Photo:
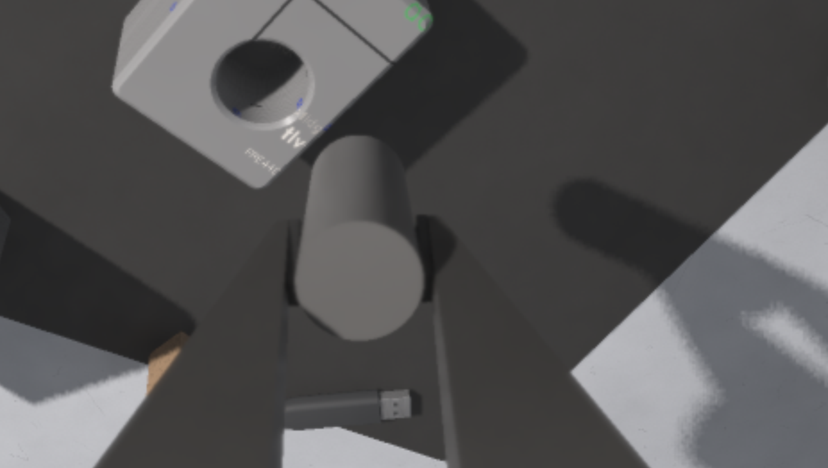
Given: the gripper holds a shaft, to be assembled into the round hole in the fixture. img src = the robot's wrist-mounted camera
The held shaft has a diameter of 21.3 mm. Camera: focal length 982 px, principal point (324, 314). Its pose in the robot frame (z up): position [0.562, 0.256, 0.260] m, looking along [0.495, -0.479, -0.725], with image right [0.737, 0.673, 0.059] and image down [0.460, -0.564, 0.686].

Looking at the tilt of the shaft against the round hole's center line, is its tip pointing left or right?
Right

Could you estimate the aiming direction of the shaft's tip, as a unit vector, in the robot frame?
[0.30, -0.20, -0.93]

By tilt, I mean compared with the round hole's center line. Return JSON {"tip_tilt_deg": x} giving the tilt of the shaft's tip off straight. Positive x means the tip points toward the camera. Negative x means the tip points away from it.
{"tip_tilt_deg": -20.7}

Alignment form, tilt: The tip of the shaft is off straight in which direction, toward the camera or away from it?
The tip is off straight by 20.7° away from the camera.

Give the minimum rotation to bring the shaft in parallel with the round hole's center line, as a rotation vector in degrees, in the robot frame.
[12, 17, 0]

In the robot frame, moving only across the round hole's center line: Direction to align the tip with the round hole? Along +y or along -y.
-y

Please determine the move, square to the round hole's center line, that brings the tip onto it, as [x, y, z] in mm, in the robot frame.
[-14.9, -14.7, 0.0]

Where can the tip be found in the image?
(358, 182)

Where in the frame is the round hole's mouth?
(262, 85)

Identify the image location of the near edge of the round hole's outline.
(257, 43)

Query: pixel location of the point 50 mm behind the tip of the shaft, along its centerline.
(358, 256)

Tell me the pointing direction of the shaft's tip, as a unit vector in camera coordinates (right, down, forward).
[0.03, -0.39, 0.92]

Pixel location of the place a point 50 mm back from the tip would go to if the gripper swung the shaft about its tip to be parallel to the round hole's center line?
(380, 338)

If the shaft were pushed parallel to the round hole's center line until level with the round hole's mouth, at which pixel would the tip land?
(343, 80)
